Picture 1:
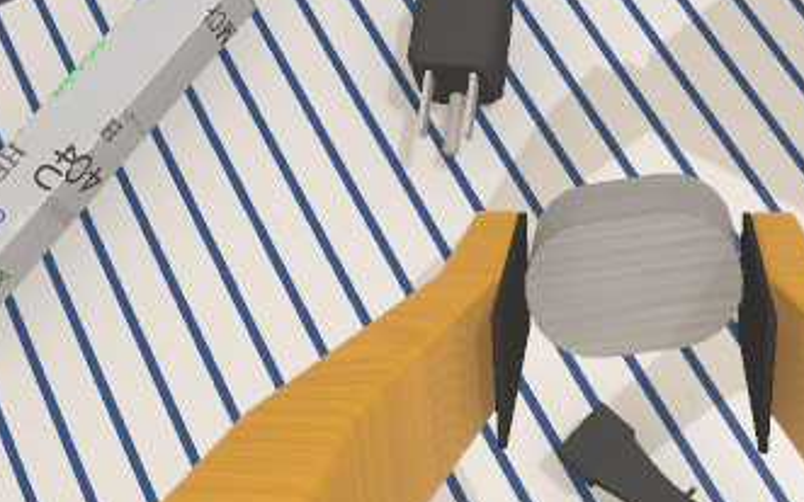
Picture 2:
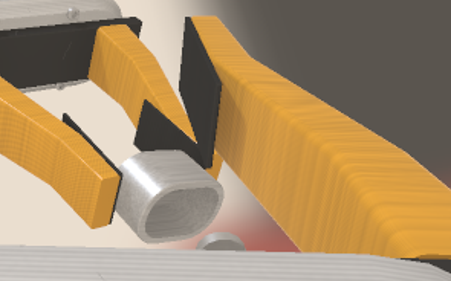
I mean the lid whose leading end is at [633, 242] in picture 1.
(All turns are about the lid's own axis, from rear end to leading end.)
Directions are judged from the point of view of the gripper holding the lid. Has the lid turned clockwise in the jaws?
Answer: no
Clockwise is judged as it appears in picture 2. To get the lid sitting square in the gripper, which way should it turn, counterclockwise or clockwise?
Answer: counterclockwise
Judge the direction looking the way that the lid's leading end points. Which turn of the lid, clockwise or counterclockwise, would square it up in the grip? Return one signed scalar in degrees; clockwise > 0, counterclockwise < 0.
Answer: 10
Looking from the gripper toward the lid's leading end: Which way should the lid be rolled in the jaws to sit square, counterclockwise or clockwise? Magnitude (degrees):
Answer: 10° clockwise
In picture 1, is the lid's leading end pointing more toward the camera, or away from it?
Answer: away
